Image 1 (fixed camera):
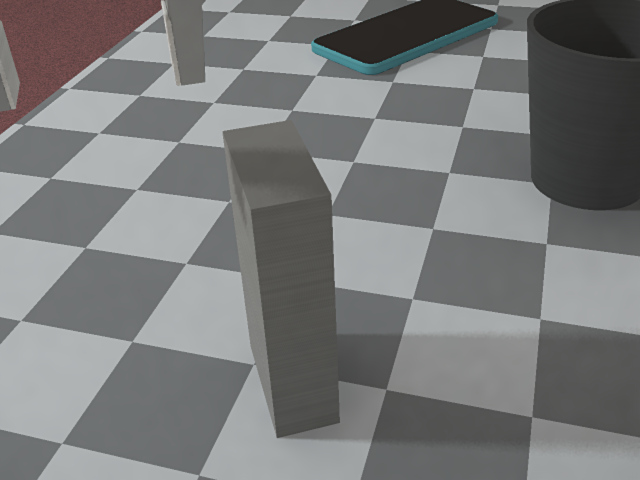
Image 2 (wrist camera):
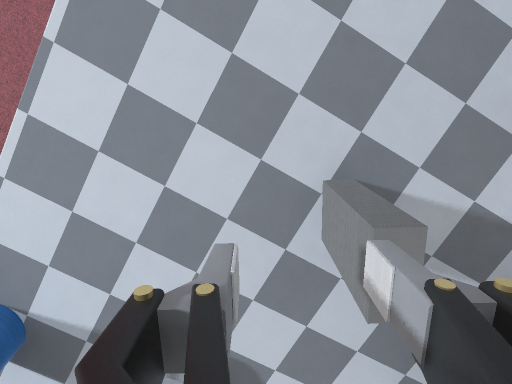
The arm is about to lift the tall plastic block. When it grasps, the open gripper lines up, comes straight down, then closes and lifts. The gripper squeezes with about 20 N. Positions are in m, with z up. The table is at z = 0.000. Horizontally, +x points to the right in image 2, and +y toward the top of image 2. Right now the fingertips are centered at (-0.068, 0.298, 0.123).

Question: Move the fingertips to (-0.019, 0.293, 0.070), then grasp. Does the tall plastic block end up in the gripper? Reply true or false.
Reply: true

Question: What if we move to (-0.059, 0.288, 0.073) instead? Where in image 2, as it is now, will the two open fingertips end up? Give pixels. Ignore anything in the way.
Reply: (260, 236) and (345, 235)

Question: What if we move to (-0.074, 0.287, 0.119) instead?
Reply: (223, 288) and (341, 286)

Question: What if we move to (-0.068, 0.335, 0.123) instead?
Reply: (237, 166) and (374, 163)
